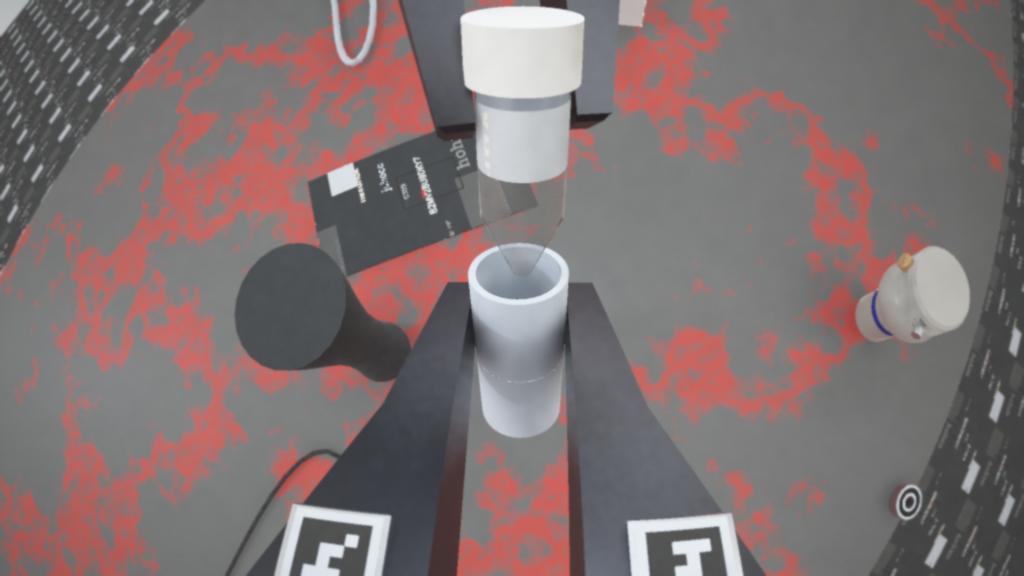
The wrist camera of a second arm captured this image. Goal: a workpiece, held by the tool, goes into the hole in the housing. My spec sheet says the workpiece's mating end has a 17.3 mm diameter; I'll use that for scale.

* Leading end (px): [521, 270]
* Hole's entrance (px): [518, 271]
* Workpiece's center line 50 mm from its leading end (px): [522, 47]
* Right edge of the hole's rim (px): [561, 270]
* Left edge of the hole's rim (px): [475, 272]
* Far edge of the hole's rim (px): [518, 246]
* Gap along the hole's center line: 2 mm
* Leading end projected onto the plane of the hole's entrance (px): [521, 278]
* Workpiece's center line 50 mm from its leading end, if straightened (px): [517, 45]

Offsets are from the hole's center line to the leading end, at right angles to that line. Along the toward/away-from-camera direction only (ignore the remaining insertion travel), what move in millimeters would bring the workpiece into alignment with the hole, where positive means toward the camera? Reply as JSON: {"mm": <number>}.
{"mm": -2}

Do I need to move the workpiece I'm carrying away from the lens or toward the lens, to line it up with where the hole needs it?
I need to move it away from the lens.

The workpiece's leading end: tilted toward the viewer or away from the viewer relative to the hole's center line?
Away

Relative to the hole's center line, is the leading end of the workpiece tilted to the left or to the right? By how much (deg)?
Left, 1.0°
